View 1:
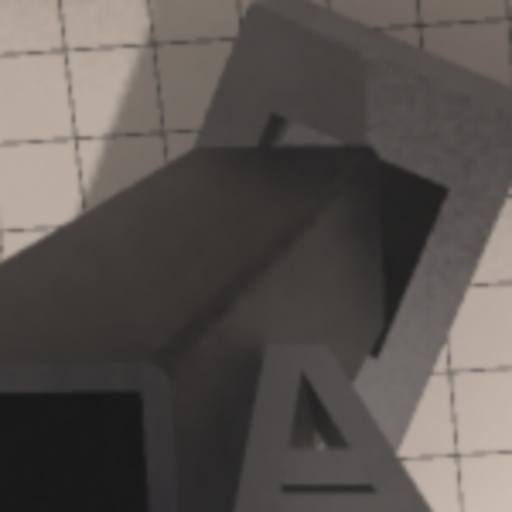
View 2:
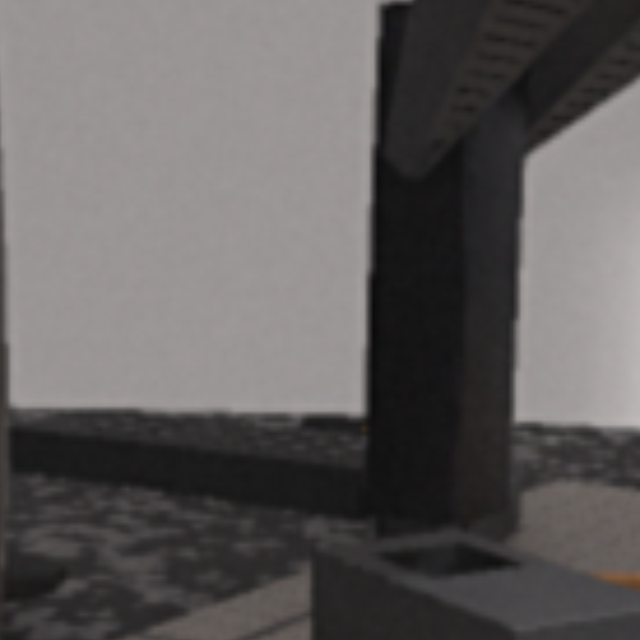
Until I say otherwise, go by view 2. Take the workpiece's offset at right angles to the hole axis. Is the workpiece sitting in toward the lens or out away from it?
in
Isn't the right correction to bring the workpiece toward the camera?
No
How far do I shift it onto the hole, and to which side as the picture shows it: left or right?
2 mm to the right
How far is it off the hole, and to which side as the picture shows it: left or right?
2 mm to the left
